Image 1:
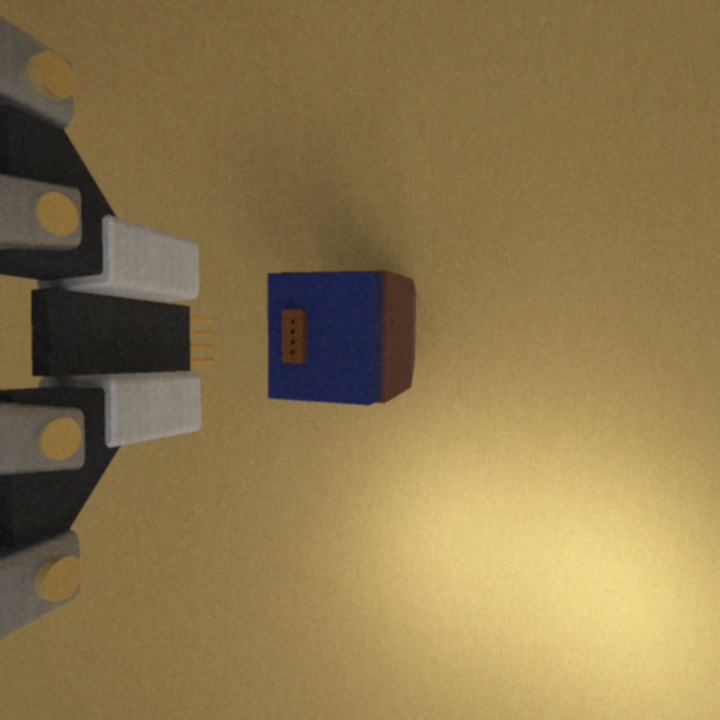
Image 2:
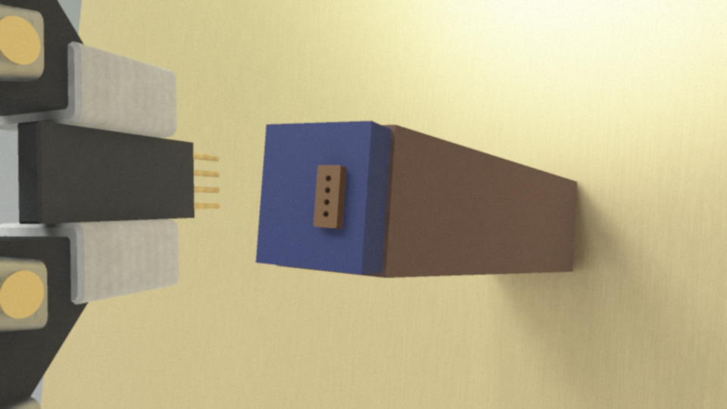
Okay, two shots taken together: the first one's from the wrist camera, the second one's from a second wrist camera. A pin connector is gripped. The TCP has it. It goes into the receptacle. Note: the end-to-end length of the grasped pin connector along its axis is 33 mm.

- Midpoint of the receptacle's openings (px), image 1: x=292, y=336
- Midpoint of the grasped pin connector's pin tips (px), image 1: x=212, y=340
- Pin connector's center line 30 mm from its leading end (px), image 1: x=61, y=333
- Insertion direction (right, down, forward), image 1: [0.31, -0.08, 0.95]
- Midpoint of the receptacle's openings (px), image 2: x=326, y=196
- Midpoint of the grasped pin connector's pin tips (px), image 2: x=217, y=182
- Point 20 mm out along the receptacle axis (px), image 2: x=269, y=186
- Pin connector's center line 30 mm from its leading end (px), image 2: x=52, y=173
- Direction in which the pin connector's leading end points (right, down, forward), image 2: [0.39, 0.00, 0.92]
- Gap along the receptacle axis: 33.7 mm
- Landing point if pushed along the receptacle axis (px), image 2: x=326, y=199
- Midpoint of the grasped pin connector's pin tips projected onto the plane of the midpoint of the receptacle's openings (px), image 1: x=292, y=334

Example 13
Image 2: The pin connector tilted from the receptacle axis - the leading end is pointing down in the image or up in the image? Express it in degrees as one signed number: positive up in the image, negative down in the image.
4

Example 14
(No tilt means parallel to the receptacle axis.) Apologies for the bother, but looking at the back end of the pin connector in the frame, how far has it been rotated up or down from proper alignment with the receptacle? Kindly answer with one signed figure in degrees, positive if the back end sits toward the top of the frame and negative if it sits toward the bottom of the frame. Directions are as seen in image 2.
-4°

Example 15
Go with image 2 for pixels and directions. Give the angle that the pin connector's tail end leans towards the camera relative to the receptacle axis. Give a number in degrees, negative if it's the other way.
5

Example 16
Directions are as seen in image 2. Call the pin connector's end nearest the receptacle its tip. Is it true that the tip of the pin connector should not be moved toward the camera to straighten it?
No

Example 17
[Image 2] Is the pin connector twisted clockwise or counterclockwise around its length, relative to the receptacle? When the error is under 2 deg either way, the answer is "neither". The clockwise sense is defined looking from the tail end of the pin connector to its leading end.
Counterclockwise

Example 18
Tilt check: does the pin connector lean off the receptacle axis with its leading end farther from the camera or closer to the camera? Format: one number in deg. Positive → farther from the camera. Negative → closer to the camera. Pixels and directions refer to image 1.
-5

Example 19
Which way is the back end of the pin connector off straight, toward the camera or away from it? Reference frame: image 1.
Away from the camera, by 5°.
